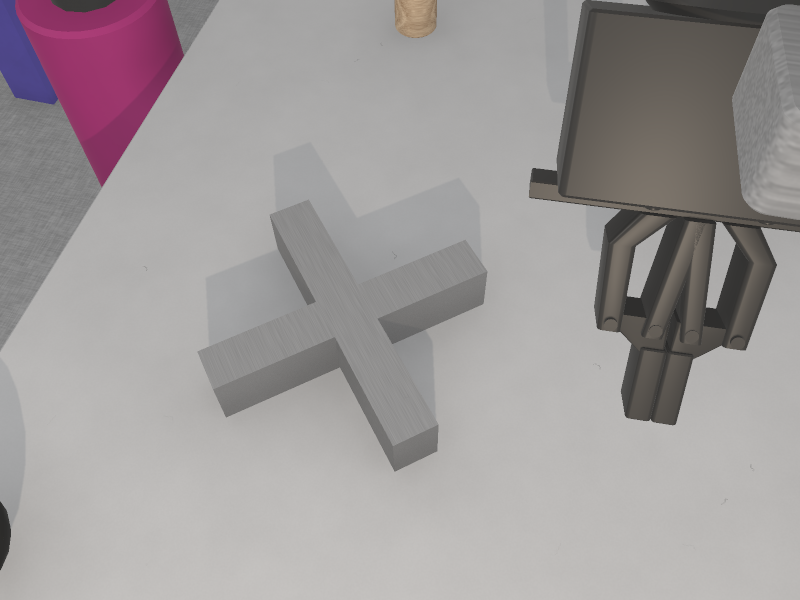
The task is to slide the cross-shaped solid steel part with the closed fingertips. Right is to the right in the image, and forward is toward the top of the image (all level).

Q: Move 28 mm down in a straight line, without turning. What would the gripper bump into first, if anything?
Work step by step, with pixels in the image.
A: Path of the gripper's tip: [647, 407] to [630, 438]
Height above the table: 52 mm to 25 mm
Nothing is in the way.
Answer: Nothing
